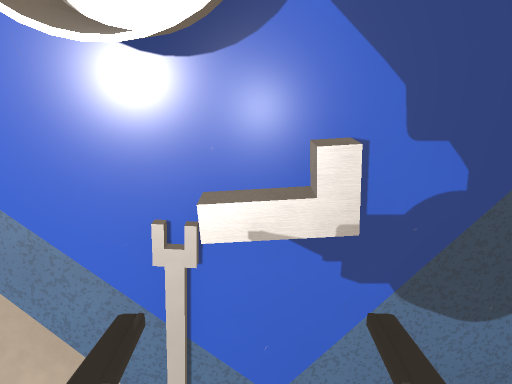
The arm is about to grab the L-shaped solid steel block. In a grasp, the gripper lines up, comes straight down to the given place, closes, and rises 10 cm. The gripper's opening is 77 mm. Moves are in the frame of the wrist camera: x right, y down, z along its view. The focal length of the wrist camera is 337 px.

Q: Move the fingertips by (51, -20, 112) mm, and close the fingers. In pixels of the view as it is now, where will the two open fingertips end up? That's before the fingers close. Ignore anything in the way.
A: (273, 227) and (386, 227)

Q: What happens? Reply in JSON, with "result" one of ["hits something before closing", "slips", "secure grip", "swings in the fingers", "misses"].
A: {"result": "hits something before closing"}

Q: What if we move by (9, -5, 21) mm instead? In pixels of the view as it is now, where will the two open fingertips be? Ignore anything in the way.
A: (183, 288) and (371, 287)

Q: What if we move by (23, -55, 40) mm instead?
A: (222, 168) and (386, 168)
